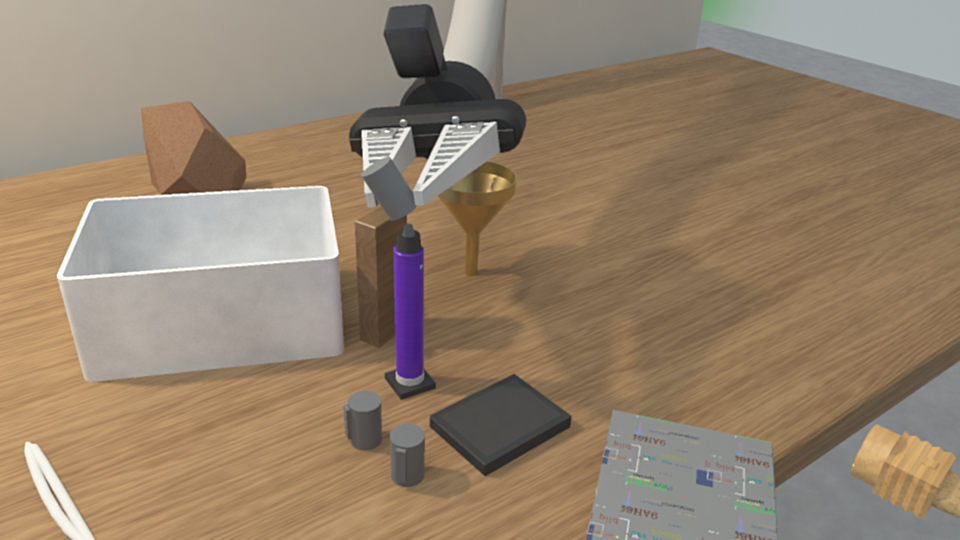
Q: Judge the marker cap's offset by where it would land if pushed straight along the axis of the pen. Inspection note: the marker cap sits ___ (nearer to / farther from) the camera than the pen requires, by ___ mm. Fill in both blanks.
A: Nearer to, 13.3 mm
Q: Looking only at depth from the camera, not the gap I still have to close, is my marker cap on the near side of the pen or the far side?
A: It's on the near side.
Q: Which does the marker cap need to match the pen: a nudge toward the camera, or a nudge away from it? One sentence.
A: It needs a nudge away from the camera.
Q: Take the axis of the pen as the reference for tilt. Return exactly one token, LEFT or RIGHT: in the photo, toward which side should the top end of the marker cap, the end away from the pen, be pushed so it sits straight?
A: RIGHT
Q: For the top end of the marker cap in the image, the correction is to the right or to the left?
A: right
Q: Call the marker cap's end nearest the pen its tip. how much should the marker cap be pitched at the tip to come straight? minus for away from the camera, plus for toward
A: -6°
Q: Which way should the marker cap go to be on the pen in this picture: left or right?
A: right
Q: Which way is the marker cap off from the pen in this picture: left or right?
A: left
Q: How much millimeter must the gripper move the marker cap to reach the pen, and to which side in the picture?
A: 2.3 mm to the right
